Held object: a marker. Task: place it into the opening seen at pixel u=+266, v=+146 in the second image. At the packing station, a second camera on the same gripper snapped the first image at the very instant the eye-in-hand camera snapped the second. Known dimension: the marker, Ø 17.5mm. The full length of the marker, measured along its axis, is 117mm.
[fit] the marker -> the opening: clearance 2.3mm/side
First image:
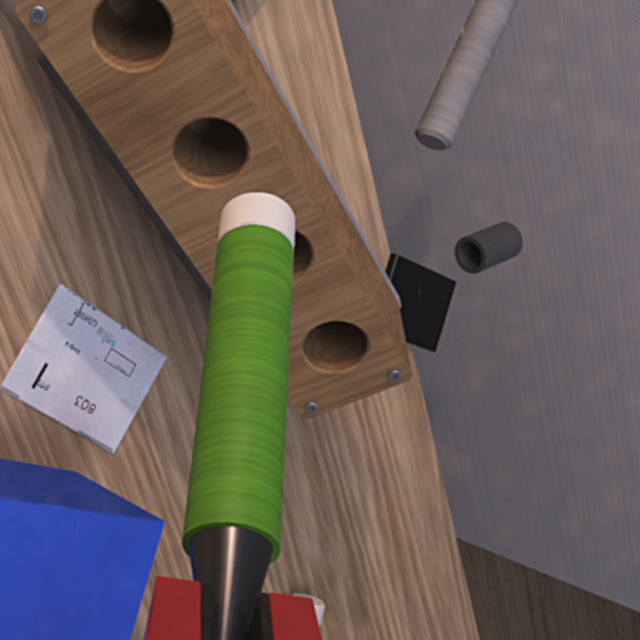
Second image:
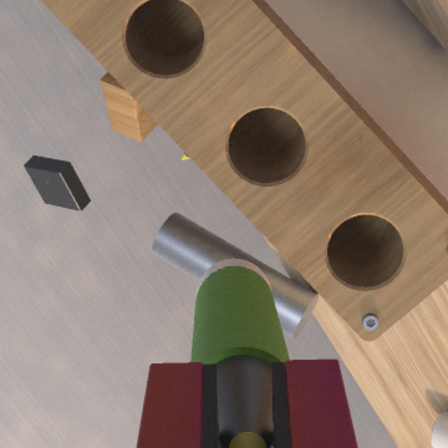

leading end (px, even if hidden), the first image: [257, 218]
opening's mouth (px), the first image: [210, 153]
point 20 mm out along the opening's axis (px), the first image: [207, 187]
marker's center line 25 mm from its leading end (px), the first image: [251, 295]
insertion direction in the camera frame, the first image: [0.05, -0.63, 0.77]
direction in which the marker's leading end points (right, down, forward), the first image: [0.10, -0.76, 0.64]
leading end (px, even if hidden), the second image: [233, 295]
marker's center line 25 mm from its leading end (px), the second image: [235, 318]
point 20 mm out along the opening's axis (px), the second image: [269, 165]
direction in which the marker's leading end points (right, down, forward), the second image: [0.00, 0.00, 1.00]
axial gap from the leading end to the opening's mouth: 64 mm
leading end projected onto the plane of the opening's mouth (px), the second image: [233, 211]
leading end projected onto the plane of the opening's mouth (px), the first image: [257, 101]
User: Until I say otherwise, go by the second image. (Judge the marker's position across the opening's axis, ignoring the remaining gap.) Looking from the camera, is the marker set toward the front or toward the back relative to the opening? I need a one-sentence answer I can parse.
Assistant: It is set toward the back.
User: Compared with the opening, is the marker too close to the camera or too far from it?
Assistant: Too far
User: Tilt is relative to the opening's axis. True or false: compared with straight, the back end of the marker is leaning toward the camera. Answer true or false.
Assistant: true
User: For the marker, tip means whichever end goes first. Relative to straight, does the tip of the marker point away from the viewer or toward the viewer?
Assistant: away
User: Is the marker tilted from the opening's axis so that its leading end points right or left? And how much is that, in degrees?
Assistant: 1 deg left
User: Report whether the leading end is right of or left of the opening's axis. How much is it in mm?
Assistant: 11 mm left
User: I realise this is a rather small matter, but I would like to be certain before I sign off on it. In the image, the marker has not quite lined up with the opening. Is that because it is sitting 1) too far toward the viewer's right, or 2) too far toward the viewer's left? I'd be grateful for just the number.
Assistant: 2
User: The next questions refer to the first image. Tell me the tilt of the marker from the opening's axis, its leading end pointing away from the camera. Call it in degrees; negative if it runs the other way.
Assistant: -11
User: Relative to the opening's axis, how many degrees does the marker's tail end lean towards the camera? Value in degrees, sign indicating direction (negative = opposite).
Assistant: -11
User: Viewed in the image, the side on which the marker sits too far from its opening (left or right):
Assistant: Right
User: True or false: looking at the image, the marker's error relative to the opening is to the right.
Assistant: True
